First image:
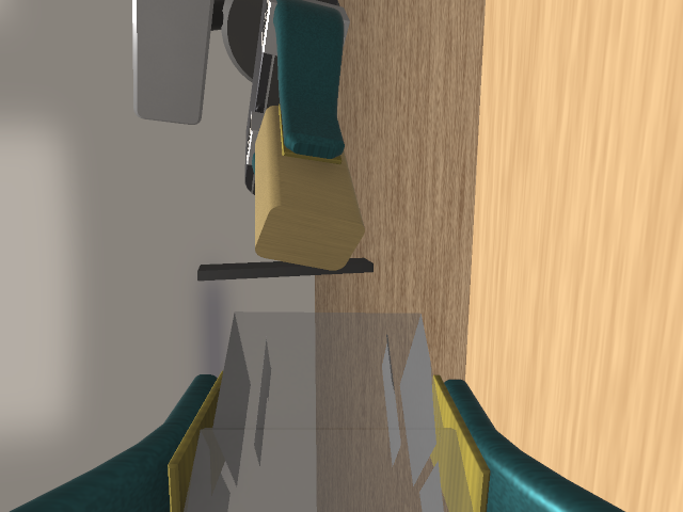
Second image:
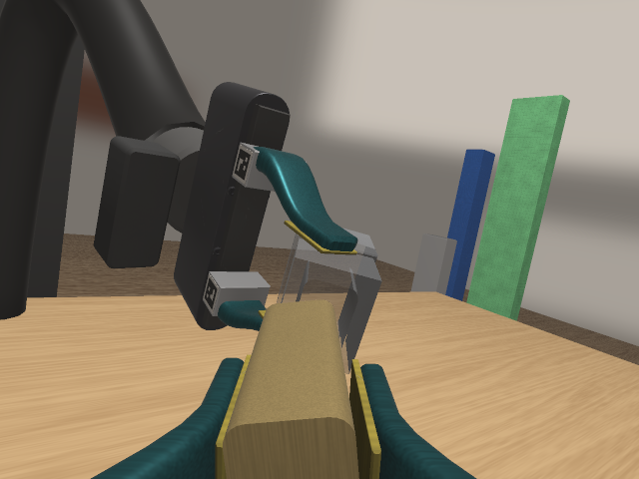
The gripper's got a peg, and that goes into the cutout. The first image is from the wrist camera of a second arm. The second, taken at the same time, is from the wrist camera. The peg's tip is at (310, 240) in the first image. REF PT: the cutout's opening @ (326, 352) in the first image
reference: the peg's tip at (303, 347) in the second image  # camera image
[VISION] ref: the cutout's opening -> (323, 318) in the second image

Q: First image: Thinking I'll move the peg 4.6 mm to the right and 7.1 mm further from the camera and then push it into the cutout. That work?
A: No. Tilt the peg's tail end 6.6° to the right, pivoting on its tip. Twist it 20.9° clockwise, as seen from its tail end. Then make that move, and slide it straight in.

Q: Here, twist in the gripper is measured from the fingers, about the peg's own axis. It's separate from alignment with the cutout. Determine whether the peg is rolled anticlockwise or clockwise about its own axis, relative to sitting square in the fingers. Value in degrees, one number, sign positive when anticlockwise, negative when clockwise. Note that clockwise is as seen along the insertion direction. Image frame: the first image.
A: +7.9
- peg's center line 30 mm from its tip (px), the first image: (301, 174)
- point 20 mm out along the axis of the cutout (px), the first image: (326, 285)
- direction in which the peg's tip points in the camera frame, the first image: [0.13, 0.71, -0.69]
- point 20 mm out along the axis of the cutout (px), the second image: (323, 349)
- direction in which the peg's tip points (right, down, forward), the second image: [0.00, -0.16, 0.99]
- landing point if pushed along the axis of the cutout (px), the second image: (306, 301)
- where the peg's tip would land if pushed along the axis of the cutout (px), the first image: (306, 334)
